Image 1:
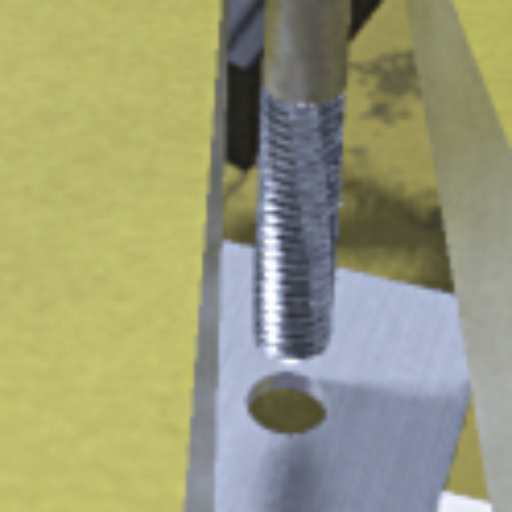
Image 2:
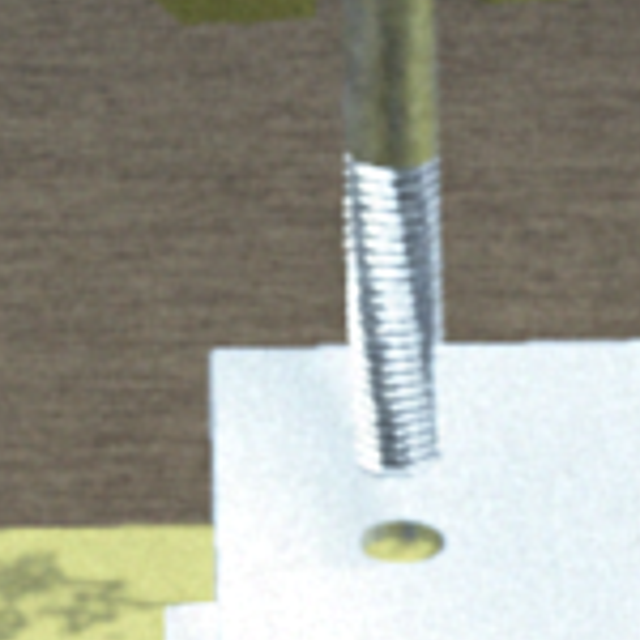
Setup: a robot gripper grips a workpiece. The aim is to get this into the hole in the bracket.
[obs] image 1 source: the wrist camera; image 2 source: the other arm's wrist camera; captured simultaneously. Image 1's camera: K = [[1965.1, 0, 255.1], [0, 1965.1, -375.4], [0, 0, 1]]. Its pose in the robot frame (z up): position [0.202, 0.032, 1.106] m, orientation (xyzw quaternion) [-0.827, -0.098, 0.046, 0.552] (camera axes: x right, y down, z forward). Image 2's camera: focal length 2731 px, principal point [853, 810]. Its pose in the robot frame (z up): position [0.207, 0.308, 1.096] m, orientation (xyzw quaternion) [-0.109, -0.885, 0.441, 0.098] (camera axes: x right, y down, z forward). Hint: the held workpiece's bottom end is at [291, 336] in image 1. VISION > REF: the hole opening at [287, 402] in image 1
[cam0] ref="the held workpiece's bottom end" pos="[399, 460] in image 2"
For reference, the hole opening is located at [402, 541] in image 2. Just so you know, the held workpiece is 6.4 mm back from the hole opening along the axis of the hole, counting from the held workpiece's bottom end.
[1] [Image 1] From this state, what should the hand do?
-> It's lined up and straight, so guide it straight in.
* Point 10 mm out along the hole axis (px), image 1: [292, 297]
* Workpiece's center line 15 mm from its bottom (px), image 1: [299, 169]
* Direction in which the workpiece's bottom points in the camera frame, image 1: [-0.03, 0.92, 0.38]
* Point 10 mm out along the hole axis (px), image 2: [399, 414]
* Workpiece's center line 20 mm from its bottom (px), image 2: [393, 186]
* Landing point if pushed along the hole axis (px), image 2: [401, 541]
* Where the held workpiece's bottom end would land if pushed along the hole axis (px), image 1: [288, 403]
